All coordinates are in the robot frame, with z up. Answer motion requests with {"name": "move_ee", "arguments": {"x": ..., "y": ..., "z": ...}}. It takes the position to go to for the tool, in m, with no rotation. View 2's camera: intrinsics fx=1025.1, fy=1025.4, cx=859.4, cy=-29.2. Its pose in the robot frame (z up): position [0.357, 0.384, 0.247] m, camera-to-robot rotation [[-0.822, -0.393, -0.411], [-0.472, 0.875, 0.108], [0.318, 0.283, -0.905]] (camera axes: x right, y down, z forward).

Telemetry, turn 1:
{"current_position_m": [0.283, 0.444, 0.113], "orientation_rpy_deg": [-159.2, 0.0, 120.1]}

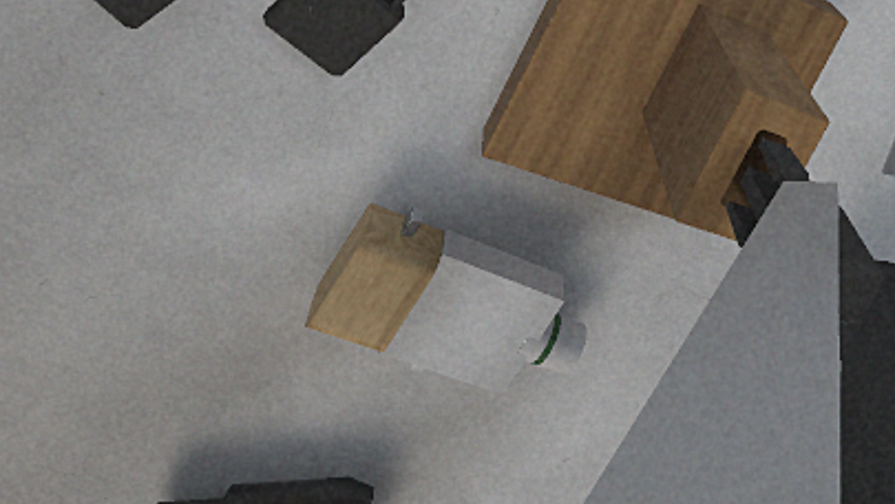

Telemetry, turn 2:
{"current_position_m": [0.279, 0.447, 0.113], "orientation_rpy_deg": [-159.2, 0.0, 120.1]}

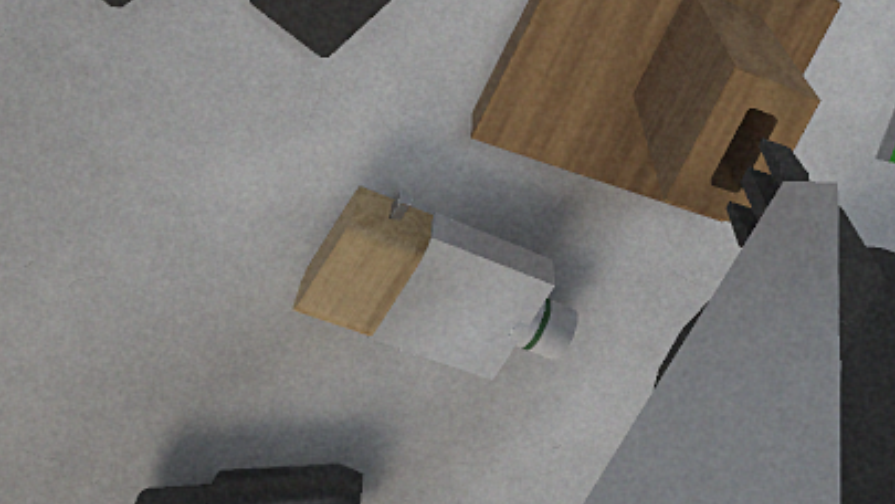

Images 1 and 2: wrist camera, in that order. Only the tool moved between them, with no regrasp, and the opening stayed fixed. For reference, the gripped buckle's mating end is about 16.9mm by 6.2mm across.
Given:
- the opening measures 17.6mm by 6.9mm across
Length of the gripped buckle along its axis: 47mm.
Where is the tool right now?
[0.279, 0.447, 0.113]
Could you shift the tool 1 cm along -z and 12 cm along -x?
{"name": "move_ee", "arguments": {"x": 0.159, "y": 0.447, "z": 0.103}}
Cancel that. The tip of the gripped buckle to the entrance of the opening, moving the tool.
{"name": "move_ee", "arguments": {"x": 0.279, "y": 0.447, "z": 0.102}}
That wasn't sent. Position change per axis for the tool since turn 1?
[-0.004, 0.003, 0.000]
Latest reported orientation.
[-159.2, 0.0, 120.1]
